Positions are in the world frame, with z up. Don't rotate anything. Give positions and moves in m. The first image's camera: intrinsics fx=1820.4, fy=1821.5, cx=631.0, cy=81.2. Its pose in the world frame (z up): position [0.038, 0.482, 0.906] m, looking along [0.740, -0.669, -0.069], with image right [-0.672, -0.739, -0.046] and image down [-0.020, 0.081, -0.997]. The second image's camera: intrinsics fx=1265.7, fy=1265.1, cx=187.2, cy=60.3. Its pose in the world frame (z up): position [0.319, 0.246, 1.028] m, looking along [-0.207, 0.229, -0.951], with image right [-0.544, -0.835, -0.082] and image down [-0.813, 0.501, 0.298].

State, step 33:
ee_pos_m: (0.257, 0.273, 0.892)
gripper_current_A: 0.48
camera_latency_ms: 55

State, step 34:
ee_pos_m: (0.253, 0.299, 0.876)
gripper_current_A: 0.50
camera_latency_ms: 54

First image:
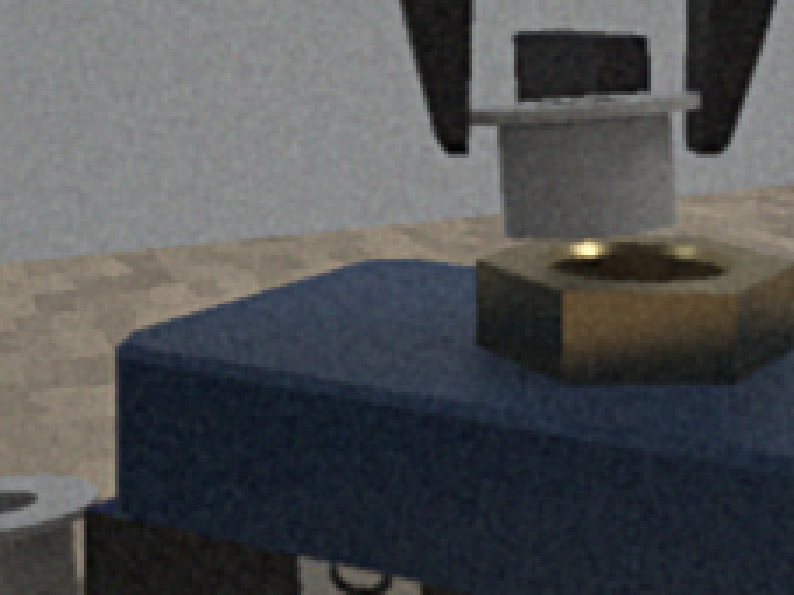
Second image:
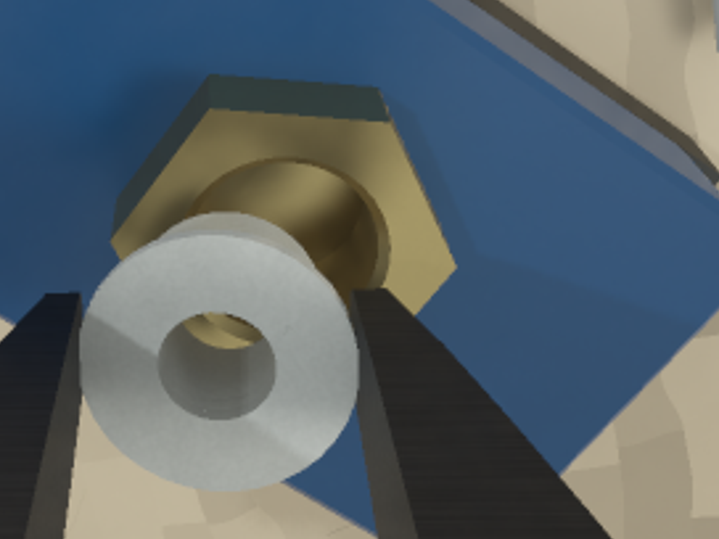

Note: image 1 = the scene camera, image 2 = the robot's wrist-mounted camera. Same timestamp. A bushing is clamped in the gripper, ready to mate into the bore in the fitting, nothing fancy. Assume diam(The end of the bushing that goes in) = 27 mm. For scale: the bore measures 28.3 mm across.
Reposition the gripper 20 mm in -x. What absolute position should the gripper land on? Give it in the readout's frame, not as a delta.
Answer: (0.233, 0.299, 0.876)
